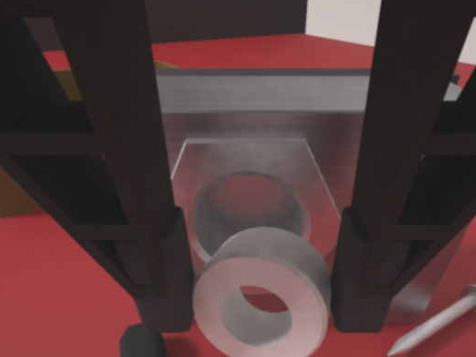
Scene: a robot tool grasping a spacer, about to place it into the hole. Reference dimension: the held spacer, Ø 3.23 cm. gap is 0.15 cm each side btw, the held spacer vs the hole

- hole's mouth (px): (248, 232)
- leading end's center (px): (269, 286)
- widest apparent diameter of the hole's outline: 111 px
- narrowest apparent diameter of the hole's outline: 96 px
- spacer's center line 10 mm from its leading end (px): (260, 307)
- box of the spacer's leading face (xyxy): [212, 227, 332, 334]
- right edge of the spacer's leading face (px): (331, 295)
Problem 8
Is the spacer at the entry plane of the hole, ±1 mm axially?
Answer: no
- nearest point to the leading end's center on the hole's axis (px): (245, 286)
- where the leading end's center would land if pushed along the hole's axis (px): (268, 231)
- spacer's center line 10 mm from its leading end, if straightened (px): (270, 313)
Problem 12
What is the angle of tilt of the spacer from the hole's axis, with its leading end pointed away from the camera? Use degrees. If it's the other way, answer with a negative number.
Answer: 10.5
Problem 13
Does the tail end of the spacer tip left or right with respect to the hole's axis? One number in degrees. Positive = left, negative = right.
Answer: 14.7
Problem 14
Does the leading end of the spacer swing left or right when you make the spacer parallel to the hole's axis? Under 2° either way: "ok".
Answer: left
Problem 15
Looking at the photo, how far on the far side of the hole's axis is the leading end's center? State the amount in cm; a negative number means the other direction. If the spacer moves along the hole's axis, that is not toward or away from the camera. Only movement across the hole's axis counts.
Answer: 0.0
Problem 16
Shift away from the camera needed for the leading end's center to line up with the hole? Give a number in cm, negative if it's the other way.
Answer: 0.0
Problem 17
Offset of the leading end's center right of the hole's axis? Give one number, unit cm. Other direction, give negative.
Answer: 0.6
